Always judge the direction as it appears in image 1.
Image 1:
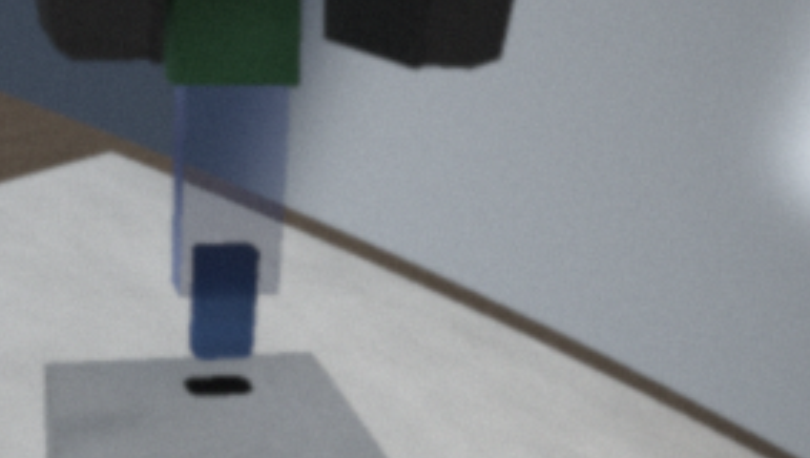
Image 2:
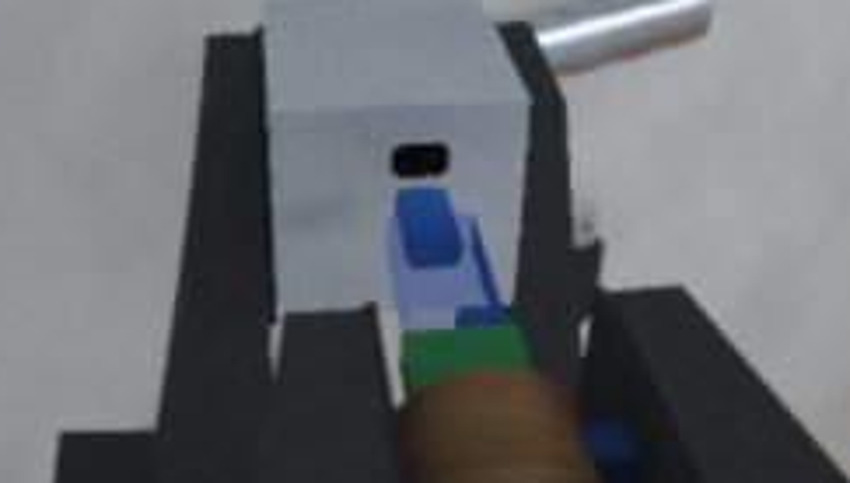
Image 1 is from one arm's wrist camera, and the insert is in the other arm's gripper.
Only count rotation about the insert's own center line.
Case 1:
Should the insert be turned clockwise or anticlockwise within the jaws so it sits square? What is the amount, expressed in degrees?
0 degrees
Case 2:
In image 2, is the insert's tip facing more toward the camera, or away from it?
Away
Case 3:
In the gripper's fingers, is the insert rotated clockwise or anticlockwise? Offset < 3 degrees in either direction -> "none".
none
